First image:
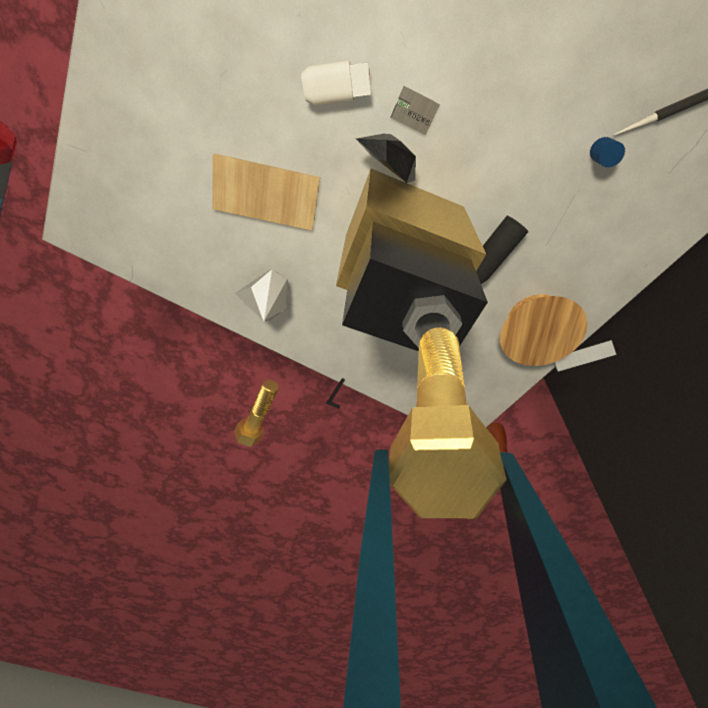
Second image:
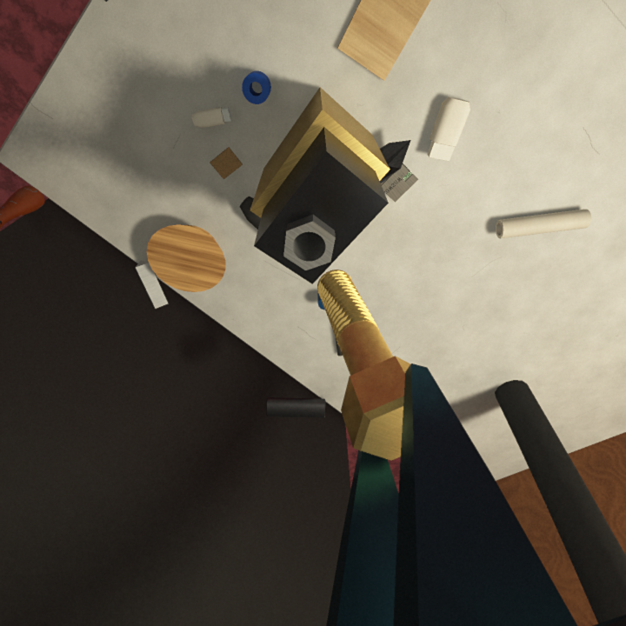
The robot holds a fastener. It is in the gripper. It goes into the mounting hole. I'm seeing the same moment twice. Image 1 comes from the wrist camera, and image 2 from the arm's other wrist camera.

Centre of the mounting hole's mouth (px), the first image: (432, 327)
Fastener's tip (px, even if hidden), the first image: (438, 344)
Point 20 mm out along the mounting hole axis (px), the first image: (435, 346)
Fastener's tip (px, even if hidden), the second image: (334, 284)
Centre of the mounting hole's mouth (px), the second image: (309, 247)
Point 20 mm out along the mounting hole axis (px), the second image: (308, 263)
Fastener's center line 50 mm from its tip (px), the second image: (360, 341)
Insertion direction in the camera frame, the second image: [-0.01, -0.61, 0.79]
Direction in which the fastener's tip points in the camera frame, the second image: [-0.20, -0.56, 0.80]
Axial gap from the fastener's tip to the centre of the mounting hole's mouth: 38.1 mm
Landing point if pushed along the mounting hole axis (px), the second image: (331, 250)
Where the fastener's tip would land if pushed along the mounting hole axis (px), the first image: (432, 306)
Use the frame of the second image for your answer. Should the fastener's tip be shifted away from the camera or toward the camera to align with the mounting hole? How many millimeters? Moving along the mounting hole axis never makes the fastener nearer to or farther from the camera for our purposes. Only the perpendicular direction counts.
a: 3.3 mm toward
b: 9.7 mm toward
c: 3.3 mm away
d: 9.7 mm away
a
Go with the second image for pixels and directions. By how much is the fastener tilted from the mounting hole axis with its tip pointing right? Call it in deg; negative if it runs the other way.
-11
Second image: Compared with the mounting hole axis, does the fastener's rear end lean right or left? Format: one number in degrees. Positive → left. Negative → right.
-11
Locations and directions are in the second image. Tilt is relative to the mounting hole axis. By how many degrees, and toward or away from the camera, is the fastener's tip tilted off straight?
2 degrees, away from the camera.
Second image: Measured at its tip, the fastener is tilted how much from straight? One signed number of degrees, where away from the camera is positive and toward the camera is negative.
+2°
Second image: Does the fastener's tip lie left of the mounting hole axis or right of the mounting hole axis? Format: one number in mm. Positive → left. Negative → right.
-13.9
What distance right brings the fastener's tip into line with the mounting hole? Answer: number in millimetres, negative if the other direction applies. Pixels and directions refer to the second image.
-13.9
